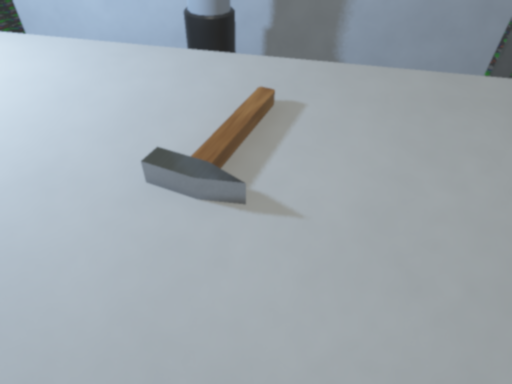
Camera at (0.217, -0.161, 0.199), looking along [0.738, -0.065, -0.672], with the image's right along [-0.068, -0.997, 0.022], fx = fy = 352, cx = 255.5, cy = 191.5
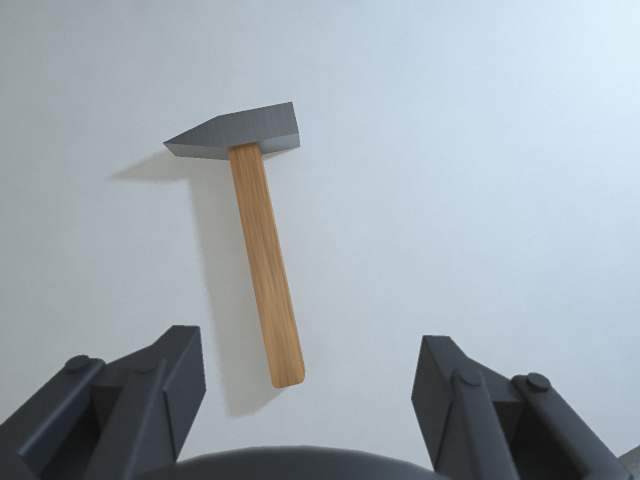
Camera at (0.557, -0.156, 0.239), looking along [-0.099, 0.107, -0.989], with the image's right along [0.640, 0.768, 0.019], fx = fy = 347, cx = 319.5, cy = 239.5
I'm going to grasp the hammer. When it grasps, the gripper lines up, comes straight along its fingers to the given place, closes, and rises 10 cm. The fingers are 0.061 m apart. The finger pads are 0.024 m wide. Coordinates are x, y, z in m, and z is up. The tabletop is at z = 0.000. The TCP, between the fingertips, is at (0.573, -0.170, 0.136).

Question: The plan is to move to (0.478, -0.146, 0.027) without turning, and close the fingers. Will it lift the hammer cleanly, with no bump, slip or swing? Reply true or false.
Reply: false

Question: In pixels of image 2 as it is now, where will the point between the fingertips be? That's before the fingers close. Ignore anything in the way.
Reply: (245, 183)

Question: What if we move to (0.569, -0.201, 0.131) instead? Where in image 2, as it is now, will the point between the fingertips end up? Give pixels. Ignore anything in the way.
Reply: (222, 422)

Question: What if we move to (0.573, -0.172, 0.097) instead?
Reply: (307, 346)

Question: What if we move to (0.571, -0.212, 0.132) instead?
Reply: (195, 455)
